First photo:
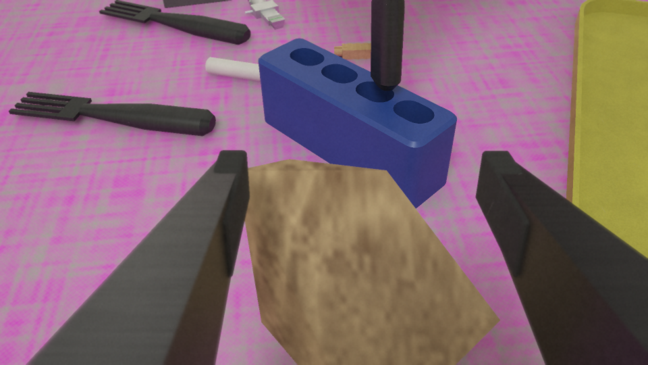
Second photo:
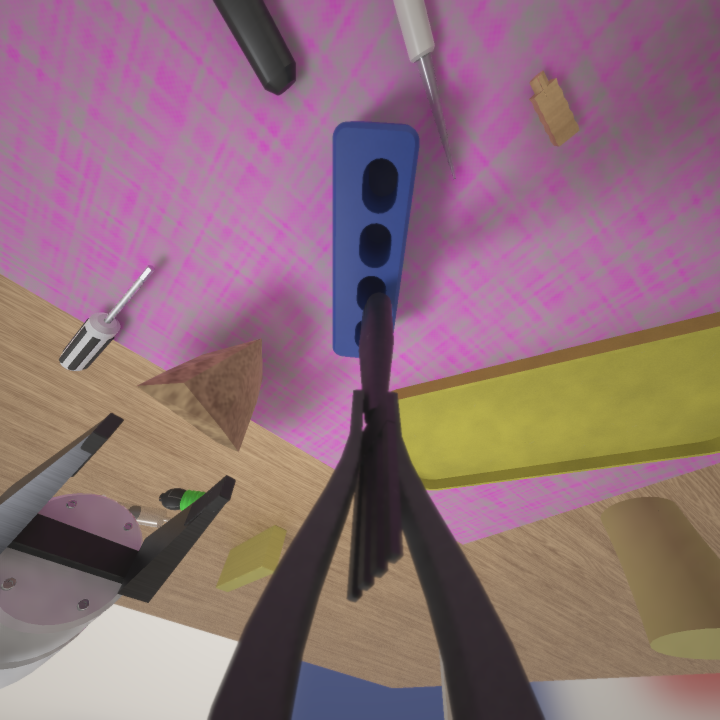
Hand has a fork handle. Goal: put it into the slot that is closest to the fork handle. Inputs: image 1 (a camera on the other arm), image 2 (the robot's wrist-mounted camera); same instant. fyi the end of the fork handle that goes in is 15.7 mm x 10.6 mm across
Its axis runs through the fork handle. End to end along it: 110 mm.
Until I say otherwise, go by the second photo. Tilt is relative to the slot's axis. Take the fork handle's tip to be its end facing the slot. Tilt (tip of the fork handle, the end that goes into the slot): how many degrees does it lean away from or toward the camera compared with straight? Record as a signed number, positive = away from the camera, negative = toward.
4°
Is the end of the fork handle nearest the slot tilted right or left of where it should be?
left
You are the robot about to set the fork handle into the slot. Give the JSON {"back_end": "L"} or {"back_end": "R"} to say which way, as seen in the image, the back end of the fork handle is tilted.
{"back_end": "R"}
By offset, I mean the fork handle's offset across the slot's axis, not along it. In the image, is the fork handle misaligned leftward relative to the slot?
No
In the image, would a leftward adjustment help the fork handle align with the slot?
Yes
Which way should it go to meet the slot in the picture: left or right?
Left
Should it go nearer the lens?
Yes
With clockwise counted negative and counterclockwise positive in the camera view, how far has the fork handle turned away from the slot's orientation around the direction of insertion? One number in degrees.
-19°
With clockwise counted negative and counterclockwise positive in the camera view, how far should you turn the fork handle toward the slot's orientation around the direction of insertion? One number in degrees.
+19°
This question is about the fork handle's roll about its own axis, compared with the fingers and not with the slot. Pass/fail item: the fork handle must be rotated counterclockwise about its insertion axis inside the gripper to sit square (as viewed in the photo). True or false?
True
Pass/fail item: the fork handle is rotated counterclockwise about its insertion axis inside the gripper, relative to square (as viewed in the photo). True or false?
False
